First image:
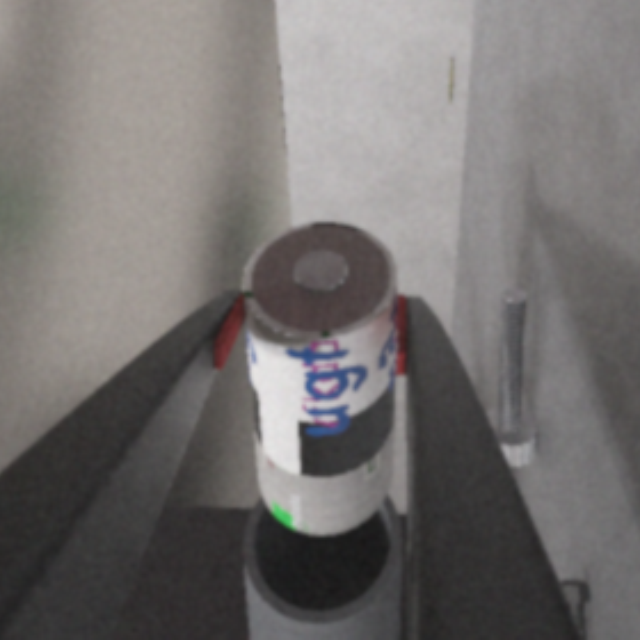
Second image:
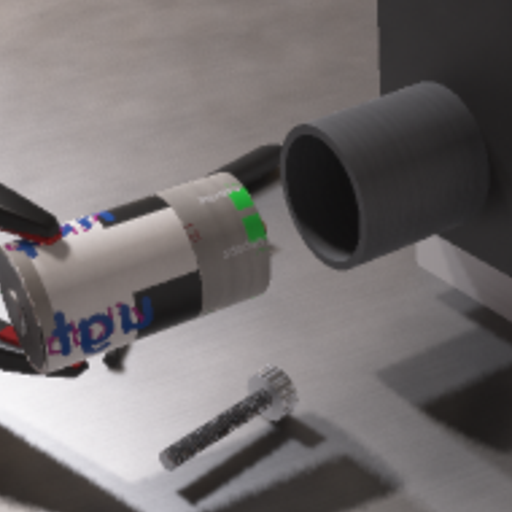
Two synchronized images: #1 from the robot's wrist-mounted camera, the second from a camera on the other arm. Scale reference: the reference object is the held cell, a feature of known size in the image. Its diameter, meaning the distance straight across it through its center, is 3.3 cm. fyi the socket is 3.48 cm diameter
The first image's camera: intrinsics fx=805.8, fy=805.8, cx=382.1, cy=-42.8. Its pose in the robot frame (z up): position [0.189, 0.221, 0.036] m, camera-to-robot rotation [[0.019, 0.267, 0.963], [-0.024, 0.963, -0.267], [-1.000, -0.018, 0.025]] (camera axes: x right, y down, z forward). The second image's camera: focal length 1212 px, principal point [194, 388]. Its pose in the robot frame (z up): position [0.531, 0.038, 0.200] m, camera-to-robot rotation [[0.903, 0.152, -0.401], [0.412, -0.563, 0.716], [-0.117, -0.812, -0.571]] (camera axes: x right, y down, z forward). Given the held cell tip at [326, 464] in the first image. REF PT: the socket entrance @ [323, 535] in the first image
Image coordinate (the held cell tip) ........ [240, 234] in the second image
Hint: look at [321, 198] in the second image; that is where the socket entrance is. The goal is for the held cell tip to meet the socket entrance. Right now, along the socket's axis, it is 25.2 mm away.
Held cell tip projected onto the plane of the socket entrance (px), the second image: [322, 203]
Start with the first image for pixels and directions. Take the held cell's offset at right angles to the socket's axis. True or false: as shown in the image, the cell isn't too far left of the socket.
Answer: True
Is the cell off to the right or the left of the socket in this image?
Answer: The right
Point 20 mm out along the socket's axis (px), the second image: [256, 223]
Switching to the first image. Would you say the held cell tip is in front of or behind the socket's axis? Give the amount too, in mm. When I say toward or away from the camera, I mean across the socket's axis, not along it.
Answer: 0.0 mm
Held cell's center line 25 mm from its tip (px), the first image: [324, 392]
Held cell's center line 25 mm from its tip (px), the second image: [152, 264]
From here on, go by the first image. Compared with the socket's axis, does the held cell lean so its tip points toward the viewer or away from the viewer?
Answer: Away
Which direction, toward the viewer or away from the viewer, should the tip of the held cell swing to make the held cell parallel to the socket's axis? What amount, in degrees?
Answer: 3° toward
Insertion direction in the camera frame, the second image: [0.87, -0.36, 0.34]
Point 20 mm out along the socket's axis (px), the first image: [321, 480]
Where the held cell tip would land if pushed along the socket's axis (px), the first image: [328, 534]
